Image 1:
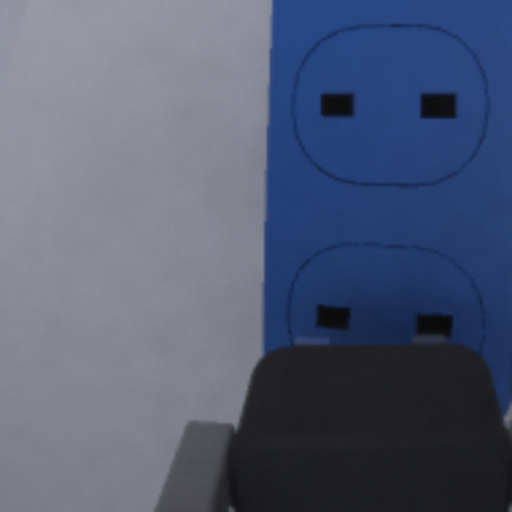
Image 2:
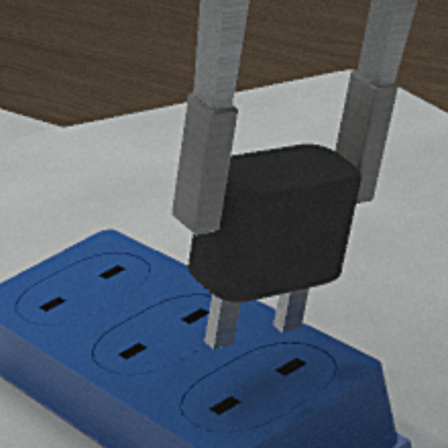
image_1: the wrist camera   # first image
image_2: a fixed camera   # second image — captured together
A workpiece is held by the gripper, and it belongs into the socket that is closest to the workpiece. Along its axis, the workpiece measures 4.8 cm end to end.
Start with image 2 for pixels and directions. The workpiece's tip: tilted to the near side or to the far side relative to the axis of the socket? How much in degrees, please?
Far side, 4°
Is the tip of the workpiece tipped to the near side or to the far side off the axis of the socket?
Far side
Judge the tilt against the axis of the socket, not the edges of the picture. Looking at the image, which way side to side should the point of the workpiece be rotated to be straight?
Right
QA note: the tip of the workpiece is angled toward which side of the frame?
Left
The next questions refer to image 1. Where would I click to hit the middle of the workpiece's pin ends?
(370, 344)
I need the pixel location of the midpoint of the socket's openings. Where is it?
(382, 322)
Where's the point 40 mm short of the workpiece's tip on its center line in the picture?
(371, 467)
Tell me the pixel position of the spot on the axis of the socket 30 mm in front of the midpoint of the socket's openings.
(334, 359)
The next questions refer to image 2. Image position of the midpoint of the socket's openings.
(258, 386)
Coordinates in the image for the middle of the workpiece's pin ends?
(253, 336)
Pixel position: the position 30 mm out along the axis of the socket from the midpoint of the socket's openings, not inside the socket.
(231, 287)
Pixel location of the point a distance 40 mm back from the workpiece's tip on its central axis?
(278, 196)
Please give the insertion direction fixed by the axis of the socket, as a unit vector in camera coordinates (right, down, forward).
[0.22, 0.78, 0.59]
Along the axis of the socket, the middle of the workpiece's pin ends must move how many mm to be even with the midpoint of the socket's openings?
14.8 mm
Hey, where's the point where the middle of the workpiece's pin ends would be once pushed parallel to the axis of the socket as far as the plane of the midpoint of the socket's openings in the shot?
(266, 383)
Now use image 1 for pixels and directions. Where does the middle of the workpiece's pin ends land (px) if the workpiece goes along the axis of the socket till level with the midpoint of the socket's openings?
(391, 327)
